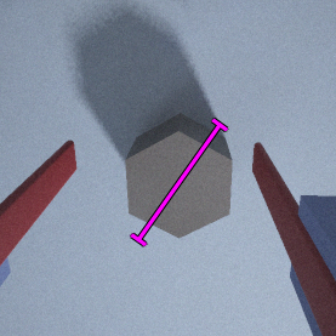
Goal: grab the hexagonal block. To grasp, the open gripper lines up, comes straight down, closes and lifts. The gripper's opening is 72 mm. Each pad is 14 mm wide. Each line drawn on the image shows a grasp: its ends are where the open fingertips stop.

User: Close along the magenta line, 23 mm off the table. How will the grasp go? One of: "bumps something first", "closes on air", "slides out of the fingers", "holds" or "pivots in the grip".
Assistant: holds
